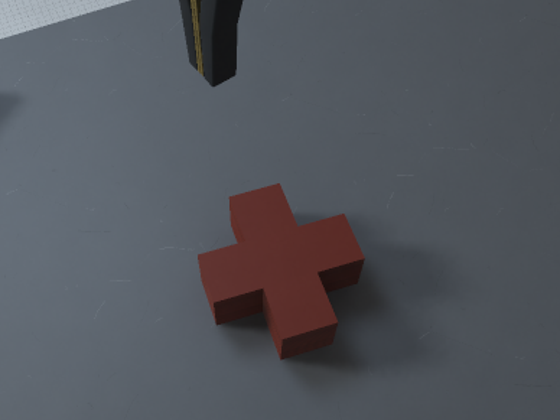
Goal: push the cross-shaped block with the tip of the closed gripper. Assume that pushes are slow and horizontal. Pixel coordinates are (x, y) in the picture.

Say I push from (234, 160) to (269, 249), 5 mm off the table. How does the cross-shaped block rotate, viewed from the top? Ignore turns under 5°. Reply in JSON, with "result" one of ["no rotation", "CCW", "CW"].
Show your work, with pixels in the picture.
In the picture, it goes mostly down.
The center of mass is at (280, 269). Projected to the push's height, it's at (279, 277).
The push's line passes through the center of mass.
Pushing down, through the center of mass, slides it with almost no turn.
Answer: {"result": "no rotation"}
